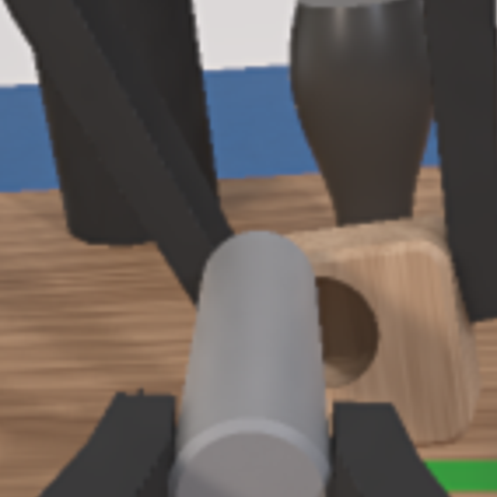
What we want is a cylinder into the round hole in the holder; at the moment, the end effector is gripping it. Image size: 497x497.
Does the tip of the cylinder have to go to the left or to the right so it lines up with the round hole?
right

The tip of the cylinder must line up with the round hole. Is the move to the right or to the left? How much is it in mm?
11.4 mm right

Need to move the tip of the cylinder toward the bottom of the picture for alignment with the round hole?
yes

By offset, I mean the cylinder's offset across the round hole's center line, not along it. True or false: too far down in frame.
False

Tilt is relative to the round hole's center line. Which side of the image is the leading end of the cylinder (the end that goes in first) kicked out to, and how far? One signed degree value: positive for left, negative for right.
14°

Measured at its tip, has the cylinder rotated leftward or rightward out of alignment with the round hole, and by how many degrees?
Leftward, 14°

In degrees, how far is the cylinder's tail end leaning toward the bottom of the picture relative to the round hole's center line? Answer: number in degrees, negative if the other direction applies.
1

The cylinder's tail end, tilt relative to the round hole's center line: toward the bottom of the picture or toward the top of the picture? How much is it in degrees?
1° down

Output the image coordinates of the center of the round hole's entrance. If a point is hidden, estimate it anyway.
(320, 333)

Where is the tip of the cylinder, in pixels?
(259, 284)

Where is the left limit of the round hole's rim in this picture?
(263, 329)

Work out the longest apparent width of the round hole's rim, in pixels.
118

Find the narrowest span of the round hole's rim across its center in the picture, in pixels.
110

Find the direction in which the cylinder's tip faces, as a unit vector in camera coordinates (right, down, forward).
[0.00, -0.41, 0.91]

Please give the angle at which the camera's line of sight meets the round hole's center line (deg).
21

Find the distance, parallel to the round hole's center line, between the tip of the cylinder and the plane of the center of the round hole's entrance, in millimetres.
8.7 mm

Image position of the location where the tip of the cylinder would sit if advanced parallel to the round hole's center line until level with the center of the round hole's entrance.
(269, 273)

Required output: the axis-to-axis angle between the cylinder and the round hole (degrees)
14
